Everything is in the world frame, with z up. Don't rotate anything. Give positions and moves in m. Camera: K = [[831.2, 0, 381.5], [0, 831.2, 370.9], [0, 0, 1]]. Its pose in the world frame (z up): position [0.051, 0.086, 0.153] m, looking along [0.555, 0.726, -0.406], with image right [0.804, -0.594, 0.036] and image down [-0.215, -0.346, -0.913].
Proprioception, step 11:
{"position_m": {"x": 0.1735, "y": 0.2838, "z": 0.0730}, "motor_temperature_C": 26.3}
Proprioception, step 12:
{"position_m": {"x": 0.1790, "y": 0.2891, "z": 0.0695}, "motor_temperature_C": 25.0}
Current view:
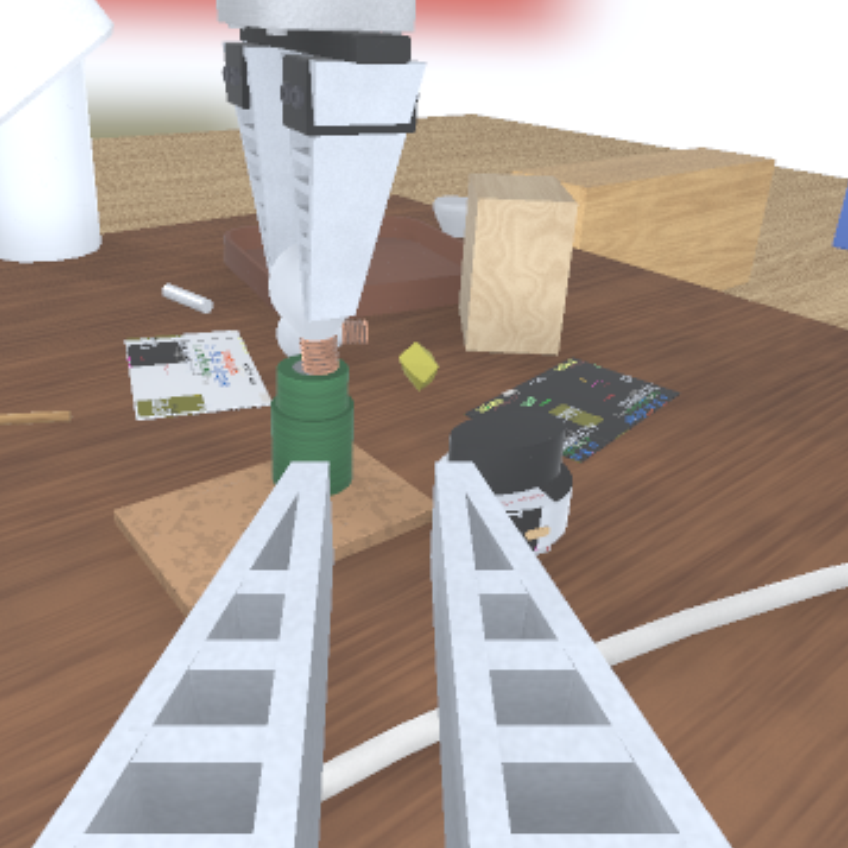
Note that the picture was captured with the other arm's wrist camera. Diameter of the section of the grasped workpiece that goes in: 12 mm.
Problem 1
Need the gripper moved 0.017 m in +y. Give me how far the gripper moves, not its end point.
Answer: {"x": 0.0000, "y": 0.0170, "z": 0.0000}
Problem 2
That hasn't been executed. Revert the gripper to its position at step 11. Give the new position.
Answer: {"x": 0.1735, "y": 0.2838, "z": 0.0730}
